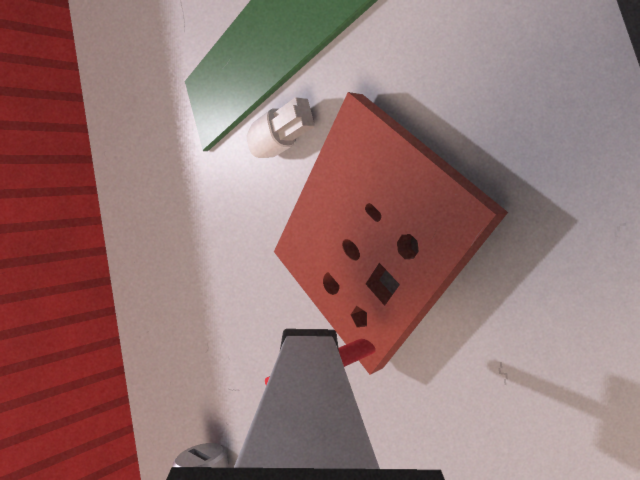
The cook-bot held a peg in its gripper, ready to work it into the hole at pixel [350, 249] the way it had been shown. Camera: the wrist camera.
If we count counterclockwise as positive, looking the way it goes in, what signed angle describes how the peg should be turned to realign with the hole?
-33°
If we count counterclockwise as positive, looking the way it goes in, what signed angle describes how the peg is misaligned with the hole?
33°
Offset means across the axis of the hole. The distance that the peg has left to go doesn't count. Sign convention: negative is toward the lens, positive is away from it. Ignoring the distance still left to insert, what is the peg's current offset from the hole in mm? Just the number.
-3.4
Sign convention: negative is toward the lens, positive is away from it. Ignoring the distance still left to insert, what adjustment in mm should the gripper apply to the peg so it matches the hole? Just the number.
3.4
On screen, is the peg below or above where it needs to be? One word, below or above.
below
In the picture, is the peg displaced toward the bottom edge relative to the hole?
Yes
